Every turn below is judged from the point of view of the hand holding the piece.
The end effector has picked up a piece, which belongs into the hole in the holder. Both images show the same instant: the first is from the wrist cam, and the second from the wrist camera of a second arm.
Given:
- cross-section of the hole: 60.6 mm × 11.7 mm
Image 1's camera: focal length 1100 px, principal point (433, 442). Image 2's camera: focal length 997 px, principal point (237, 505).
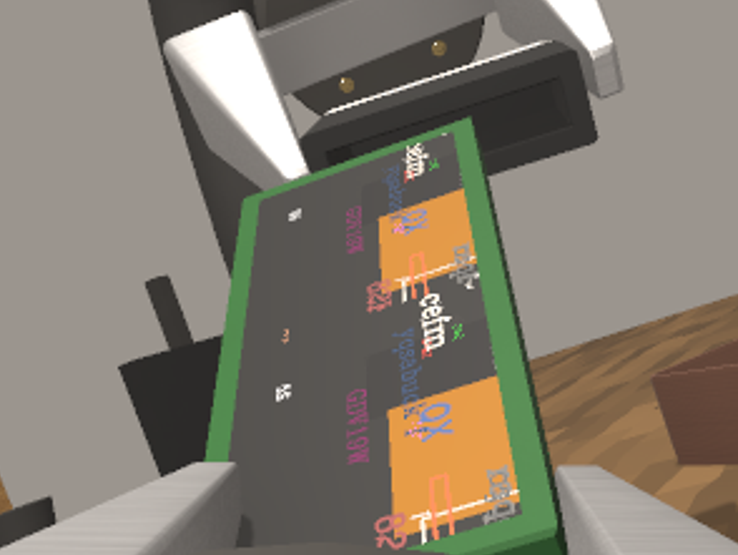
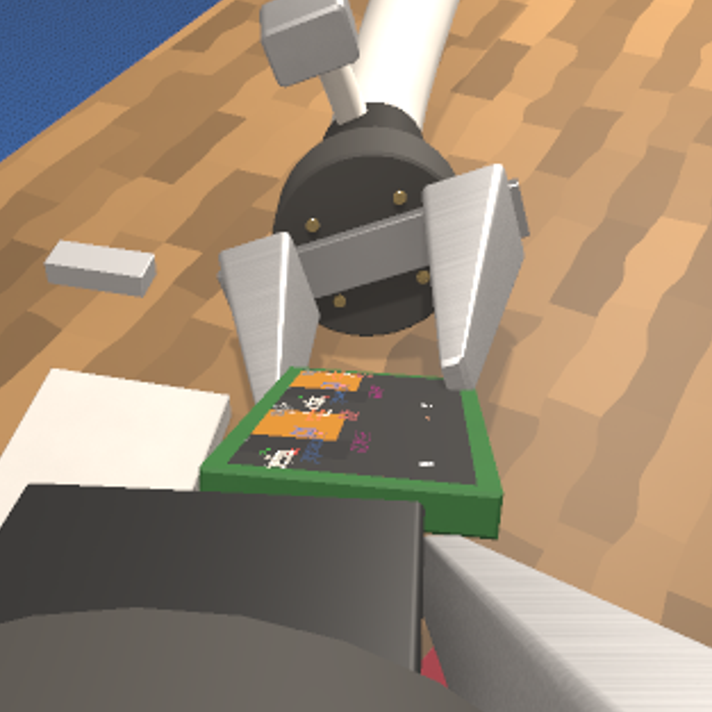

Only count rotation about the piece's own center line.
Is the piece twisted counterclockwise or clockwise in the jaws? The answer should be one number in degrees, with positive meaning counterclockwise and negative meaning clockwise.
20
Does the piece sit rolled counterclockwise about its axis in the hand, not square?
yes
